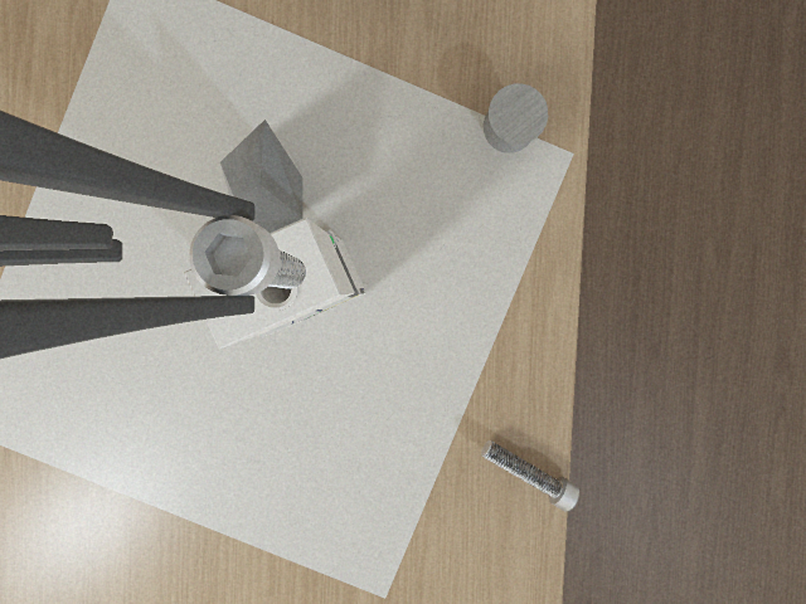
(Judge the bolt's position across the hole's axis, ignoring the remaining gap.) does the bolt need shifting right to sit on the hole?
no

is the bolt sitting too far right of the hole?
yes

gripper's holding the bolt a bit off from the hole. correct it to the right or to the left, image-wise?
to the left

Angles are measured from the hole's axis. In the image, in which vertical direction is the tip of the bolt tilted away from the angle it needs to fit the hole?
Down

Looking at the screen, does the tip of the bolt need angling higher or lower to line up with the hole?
Higher

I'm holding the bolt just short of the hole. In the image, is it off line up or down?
up

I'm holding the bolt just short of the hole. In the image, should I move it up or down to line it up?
down
